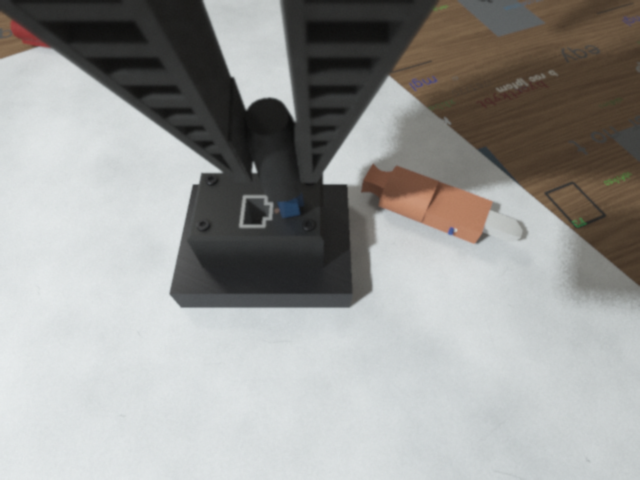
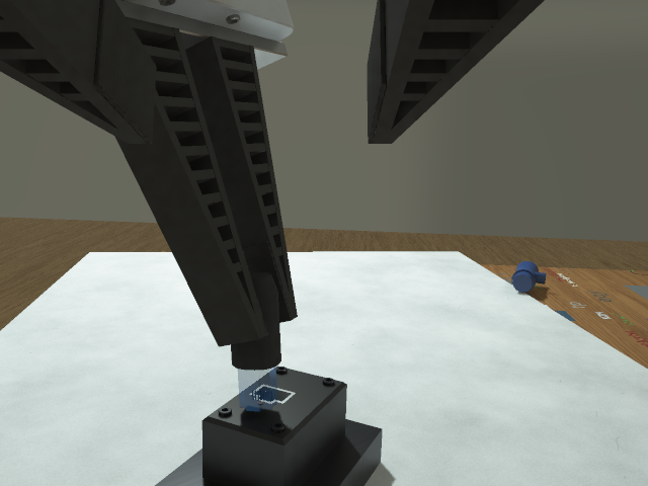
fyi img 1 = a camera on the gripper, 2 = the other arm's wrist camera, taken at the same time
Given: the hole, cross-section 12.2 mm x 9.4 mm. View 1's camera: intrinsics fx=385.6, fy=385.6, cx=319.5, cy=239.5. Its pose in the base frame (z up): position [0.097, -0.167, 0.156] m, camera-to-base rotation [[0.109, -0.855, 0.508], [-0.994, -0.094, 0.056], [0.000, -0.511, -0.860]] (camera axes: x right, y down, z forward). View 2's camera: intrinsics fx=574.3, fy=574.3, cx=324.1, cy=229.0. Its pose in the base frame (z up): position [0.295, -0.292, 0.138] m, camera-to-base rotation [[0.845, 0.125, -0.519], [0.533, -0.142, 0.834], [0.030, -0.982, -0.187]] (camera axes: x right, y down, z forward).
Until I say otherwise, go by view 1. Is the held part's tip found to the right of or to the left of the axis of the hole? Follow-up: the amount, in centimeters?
right, 1.32 cm

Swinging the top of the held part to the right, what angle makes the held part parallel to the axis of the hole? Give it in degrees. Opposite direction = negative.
4

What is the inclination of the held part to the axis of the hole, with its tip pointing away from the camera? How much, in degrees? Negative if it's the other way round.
5

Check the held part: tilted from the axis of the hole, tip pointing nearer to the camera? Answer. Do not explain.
no

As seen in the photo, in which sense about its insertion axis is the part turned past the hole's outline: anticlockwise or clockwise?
anticlockwise

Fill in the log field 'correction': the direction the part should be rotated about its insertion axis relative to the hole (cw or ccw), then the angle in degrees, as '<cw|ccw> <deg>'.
cw 11
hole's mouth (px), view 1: (253, 211)
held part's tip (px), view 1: (288, 203)
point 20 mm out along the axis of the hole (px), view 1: (245, 176)
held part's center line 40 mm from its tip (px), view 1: (270, 130)
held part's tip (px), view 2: (259, 405)
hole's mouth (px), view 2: (272, 393)
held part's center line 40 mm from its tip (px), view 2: (252, 292)
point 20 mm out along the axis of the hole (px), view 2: (273, 342)
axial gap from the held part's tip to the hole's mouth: 0.19 cm
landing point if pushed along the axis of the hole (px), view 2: (258, 410)
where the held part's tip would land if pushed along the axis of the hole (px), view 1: (289, 206)

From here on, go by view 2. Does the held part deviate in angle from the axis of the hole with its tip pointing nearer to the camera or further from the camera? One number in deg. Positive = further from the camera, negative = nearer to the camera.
-6

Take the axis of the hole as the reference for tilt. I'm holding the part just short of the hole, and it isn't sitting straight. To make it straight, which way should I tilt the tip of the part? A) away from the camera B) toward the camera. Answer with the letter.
A

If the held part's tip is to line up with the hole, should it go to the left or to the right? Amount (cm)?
right, 0.48 cm

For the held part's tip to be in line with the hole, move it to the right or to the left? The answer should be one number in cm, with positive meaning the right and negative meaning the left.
0.48
